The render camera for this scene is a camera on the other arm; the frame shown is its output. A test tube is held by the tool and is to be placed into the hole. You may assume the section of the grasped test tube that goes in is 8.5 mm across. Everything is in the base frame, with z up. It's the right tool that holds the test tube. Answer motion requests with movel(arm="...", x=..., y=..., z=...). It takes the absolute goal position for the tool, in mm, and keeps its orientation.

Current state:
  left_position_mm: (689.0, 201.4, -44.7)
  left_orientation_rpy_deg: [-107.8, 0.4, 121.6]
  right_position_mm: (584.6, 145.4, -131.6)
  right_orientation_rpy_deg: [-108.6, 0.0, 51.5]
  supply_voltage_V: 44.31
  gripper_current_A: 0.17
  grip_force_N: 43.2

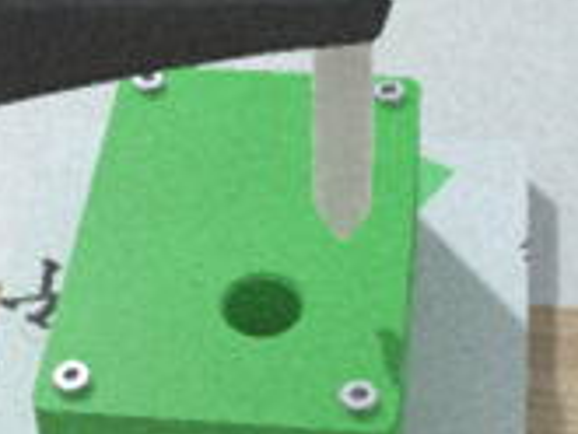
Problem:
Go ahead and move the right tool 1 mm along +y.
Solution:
movel(arm="right", x=584.6, y=146.4, z=-131.6)

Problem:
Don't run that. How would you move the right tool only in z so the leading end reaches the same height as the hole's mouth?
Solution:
movel(arm="right", x=584.6, y=145.4, z=-141.9)
